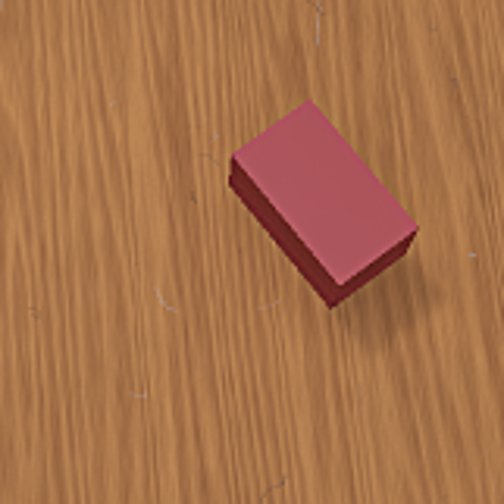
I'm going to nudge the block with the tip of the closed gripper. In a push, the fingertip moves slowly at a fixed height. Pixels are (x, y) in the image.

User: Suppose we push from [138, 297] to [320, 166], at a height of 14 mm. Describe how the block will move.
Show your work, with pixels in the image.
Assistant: In the image, it goes mostly right.
The center of mass is at [320, 205].
The push's line passes above the center of mass.
Pushing right, above the center of mass, turns it clockwise.
Answer: It slides, and turns clockwise by about 40° (seen from above).
